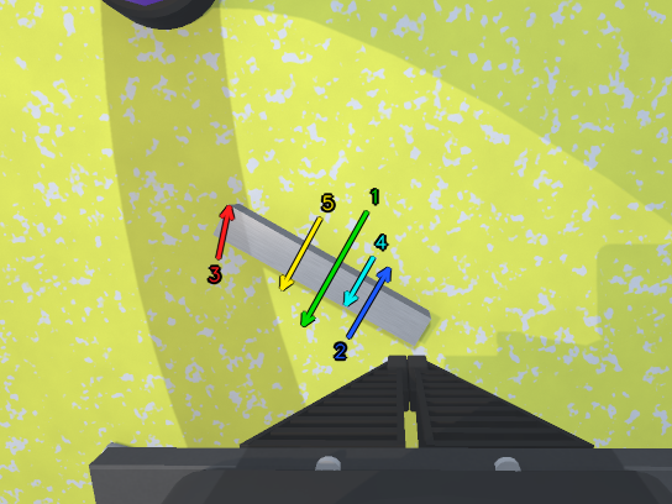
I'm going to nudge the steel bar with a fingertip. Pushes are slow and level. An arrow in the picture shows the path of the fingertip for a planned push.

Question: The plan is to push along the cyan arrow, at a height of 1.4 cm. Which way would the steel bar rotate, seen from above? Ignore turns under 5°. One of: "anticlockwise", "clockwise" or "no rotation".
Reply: clockwise
